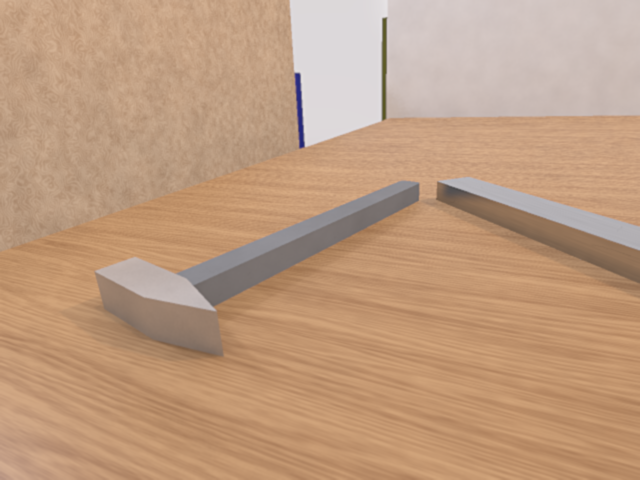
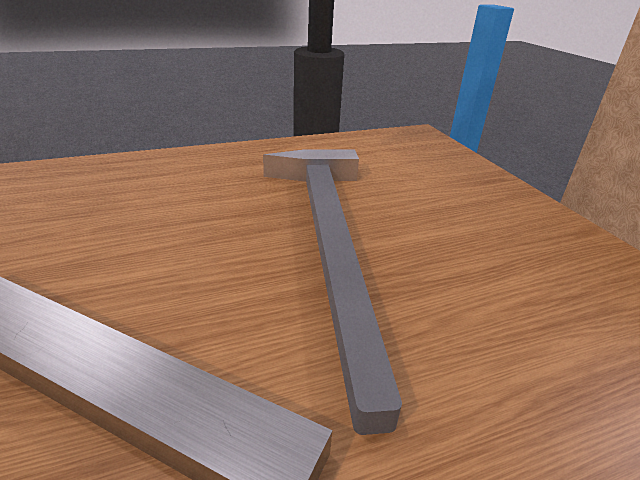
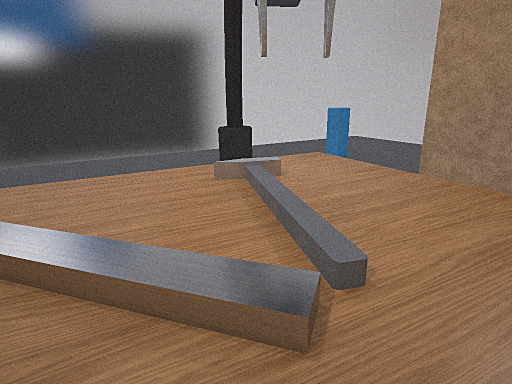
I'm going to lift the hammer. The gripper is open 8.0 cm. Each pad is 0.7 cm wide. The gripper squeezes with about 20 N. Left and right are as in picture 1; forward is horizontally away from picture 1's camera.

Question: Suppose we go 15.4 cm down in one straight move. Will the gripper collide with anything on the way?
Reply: Yes.
